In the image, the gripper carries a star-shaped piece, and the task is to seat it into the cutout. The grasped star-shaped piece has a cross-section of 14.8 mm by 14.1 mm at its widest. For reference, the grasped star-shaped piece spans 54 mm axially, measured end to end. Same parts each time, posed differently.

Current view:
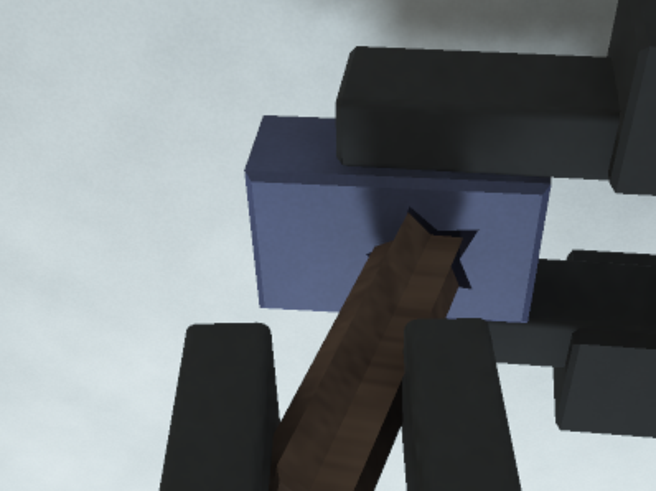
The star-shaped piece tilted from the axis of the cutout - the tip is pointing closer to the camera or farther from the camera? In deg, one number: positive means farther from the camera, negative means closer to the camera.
-1.7
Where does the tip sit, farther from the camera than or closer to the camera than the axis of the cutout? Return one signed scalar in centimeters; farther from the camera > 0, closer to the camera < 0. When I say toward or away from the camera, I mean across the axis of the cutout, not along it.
-0.2
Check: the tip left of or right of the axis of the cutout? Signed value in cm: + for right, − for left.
0.0
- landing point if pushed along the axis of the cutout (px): [423, 246]
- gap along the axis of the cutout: 0.2 cm

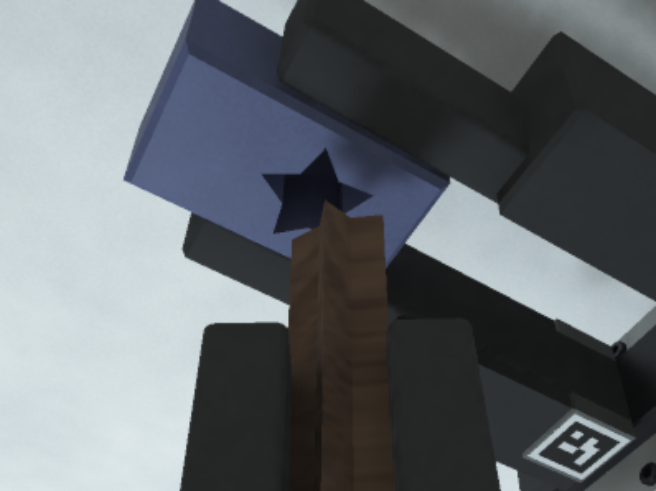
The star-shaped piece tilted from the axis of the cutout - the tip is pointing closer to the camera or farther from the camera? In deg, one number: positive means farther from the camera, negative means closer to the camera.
-4.9
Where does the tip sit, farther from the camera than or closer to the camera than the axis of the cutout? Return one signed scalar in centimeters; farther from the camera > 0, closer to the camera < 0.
-0.1
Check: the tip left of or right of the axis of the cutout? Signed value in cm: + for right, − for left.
0.5
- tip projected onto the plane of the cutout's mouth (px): [342, 198]
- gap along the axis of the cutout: 1.0 cm

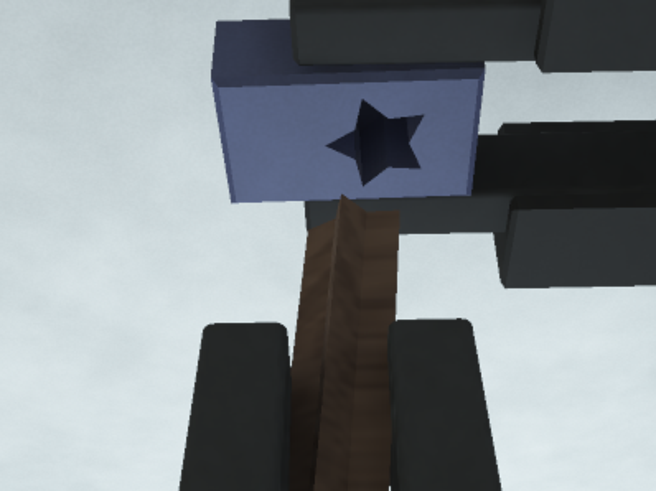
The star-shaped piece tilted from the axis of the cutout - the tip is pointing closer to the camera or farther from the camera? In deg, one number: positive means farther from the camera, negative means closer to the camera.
-1.1
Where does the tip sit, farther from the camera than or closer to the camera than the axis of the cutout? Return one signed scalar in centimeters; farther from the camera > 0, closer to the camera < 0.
-0.6
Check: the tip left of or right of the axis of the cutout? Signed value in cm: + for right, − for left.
-0.4
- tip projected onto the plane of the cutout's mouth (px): [352, 114]
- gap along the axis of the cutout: 2.9 cm

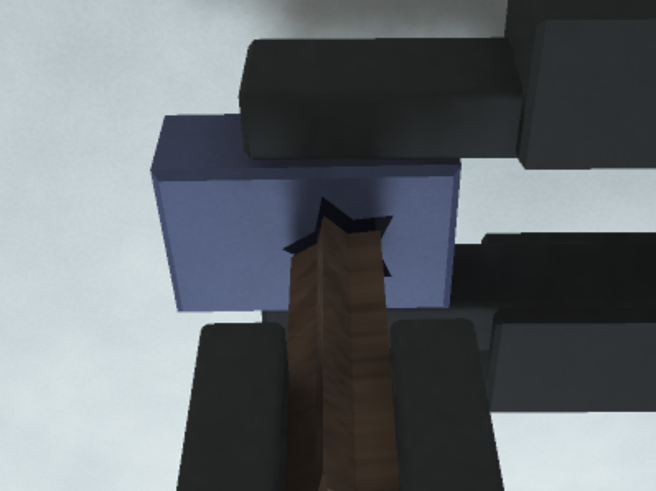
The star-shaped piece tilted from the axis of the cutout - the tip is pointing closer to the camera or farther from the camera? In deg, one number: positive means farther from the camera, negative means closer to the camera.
0.0
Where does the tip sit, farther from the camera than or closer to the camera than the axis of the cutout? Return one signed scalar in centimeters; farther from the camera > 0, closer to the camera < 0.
0.1
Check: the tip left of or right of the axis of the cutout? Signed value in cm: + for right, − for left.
0.0
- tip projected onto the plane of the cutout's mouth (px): [340, 252]
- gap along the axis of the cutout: 0.0 cm

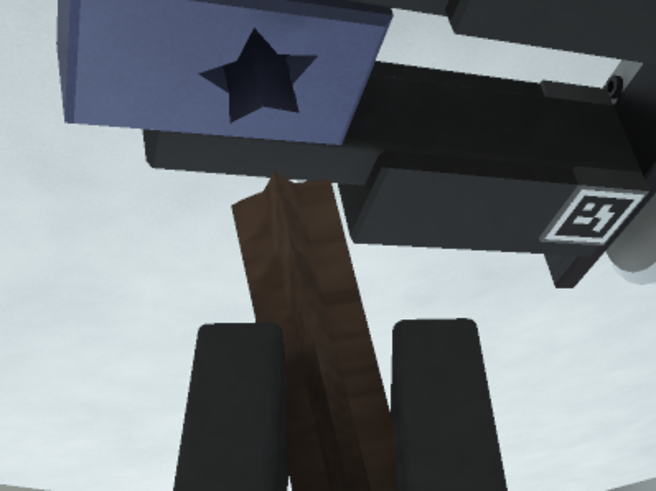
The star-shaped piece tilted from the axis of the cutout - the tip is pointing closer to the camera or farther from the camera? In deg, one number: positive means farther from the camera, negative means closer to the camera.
-6.3
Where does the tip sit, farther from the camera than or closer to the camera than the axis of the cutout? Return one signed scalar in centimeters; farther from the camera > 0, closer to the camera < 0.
0.2
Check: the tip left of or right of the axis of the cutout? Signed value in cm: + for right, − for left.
-0.1
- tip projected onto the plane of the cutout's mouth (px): [258, 88]
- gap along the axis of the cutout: 2.2 cm

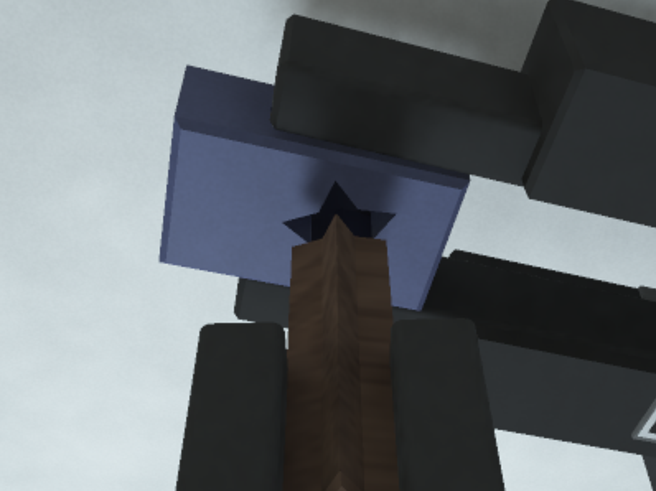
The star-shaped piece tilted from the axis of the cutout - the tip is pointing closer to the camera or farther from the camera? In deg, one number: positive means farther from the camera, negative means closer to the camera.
0.2
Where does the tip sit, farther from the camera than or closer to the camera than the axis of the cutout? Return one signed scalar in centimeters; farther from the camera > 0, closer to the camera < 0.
0.0
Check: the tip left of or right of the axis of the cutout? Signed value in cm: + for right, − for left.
0.0
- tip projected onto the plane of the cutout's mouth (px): [339, 234]
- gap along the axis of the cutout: 0.5 cm

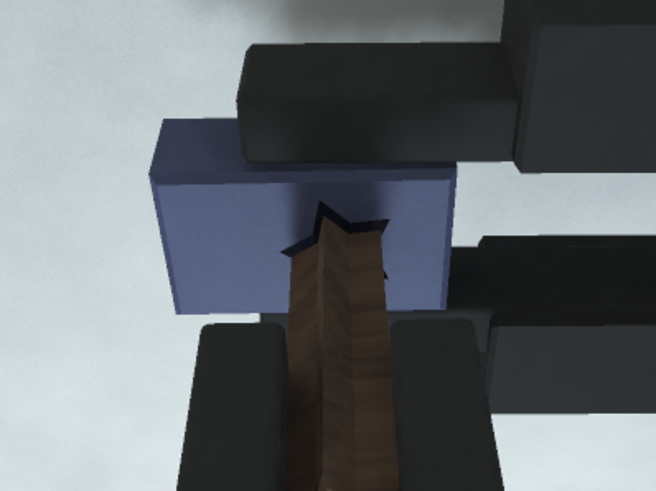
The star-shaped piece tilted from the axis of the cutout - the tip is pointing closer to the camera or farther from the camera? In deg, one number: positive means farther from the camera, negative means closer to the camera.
0.0
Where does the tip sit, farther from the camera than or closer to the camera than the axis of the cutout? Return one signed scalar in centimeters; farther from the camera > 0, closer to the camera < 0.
0.0
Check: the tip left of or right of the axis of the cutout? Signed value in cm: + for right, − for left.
0.0
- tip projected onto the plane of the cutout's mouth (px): [340, 251]
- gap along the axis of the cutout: 0.1 cm

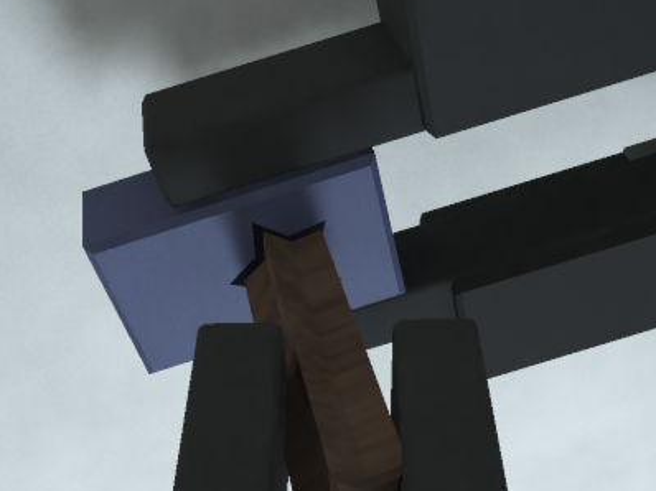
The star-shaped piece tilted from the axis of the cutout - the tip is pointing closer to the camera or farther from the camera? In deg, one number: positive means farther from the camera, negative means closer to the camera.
-0.1
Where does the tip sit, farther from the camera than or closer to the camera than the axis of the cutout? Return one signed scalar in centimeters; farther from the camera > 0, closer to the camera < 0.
0.0
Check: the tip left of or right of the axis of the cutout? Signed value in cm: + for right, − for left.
0.1
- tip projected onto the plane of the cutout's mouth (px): [289, 262]
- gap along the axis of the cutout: 0.0 cm
